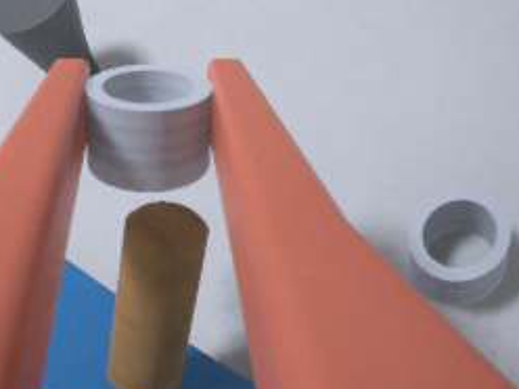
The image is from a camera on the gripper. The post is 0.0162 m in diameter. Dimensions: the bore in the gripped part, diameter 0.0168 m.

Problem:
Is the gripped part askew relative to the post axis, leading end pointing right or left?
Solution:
Right
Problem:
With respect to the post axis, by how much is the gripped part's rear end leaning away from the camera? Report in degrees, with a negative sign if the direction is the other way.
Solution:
-1
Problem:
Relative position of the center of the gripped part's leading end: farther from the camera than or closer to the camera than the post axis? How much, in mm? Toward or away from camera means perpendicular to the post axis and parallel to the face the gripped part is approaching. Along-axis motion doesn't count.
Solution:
3 mm farther
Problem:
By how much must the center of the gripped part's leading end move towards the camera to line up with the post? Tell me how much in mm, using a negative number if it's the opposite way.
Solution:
3
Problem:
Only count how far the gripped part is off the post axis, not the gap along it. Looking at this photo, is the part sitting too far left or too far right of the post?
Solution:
It's sitting too far left.
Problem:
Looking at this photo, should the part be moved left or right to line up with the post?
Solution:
It should be moved right.
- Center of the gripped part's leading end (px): (148,163)
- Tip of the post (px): (168,217)
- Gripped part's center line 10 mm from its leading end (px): (148,115)
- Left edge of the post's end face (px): (136,212)
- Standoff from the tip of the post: 9 mm
